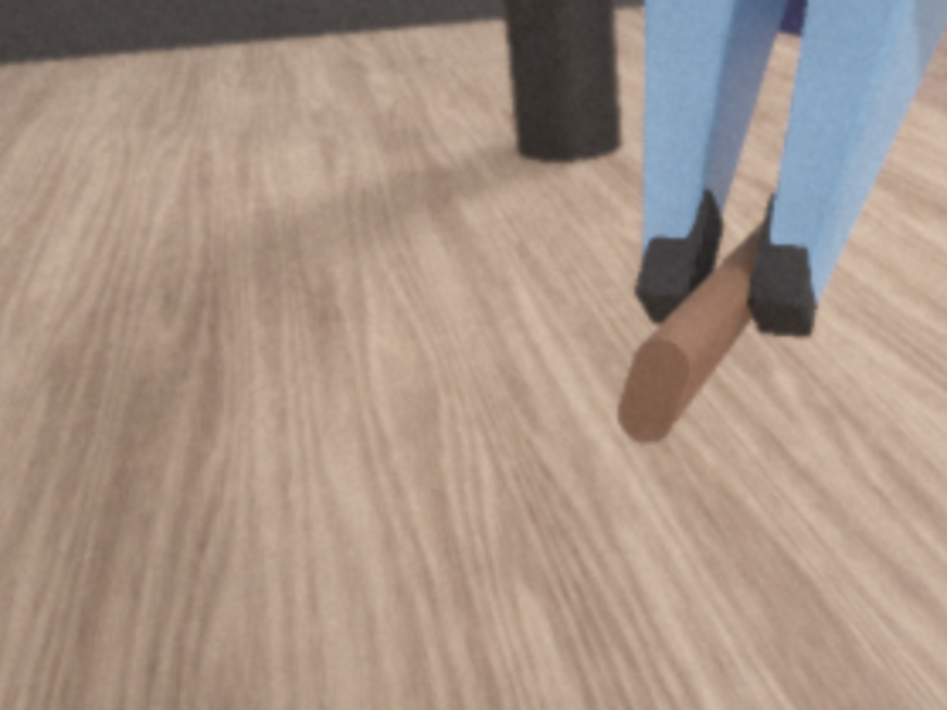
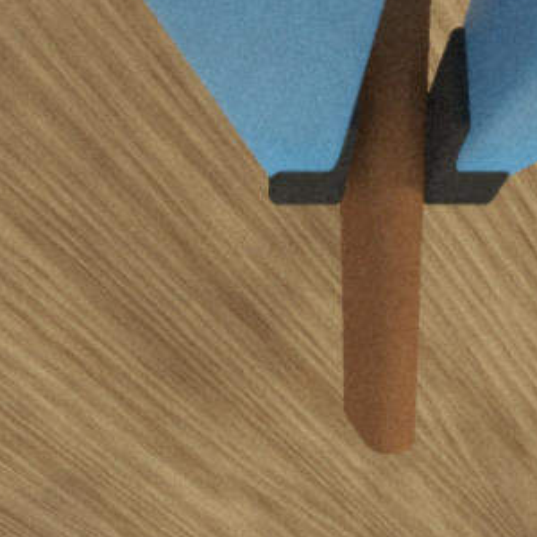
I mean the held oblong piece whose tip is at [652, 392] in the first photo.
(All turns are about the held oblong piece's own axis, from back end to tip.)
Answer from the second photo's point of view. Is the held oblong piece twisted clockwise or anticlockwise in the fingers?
Anticlockwise
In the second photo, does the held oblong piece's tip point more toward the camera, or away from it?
Away
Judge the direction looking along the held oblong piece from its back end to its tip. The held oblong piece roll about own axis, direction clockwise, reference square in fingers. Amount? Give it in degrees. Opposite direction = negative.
-18
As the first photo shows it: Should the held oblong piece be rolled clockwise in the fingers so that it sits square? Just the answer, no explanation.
No
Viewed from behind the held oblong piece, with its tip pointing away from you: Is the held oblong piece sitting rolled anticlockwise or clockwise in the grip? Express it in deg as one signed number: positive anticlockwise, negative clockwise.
18
